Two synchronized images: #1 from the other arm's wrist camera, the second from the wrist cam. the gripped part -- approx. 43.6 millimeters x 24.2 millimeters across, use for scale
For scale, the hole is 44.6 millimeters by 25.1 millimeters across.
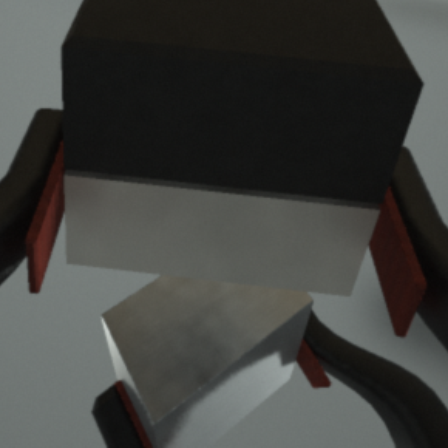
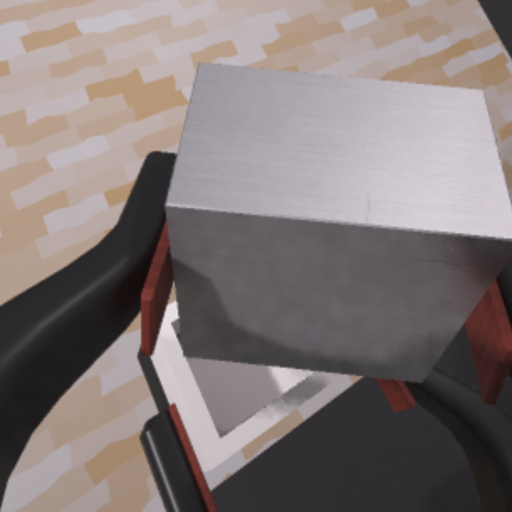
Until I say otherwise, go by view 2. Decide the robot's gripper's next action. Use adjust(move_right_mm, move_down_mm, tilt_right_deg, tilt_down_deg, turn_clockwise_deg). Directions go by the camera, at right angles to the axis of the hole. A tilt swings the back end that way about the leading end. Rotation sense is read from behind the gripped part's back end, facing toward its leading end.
adjust(2.1, -2.5, 10, 7, -36)
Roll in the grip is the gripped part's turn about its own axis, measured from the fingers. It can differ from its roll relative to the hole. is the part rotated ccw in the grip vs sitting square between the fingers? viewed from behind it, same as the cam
yes
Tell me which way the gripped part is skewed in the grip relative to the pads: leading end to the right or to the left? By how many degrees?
0°
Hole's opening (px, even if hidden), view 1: [208, 207]
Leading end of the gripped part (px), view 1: [207, 307]
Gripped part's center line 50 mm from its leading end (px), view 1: [205, 381]
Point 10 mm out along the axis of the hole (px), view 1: [203, 240]
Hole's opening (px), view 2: [277, 325]
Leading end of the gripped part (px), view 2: [304, 301]
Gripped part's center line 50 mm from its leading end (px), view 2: [337, 155]
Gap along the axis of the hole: 31.1 mm
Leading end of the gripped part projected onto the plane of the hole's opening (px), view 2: [268, 337]
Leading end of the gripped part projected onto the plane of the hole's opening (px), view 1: [223, 213]
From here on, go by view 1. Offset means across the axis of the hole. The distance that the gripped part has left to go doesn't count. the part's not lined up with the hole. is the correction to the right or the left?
to the left
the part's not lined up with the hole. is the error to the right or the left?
to the right
